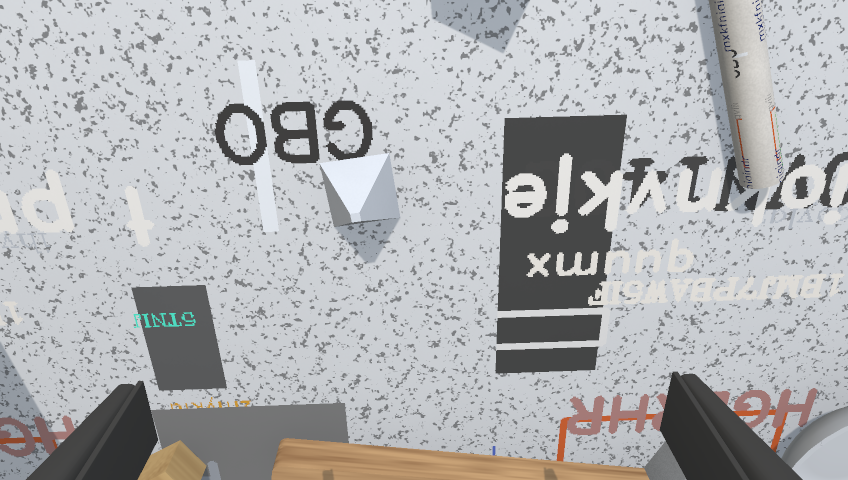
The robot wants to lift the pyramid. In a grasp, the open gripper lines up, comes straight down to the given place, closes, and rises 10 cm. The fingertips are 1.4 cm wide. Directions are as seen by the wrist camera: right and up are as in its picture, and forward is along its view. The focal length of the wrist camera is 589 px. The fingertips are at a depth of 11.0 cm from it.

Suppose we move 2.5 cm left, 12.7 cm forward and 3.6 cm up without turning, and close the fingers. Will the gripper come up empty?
No

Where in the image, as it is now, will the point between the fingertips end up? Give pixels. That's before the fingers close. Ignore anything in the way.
[355, 227]

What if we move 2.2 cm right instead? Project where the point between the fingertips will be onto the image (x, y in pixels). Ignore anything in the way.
[528, 405]

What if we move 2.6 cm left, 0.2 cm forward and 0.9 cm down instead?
[276, 451]

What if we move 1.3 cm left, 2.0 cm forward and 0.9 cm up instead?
[356, 340]

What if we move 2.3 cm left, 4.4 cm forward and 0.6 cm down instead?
[325, 382]

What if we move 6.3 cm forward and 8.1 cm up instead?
[415, 71]

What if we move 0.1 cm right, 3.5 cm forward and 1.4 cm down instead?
[416, 422]
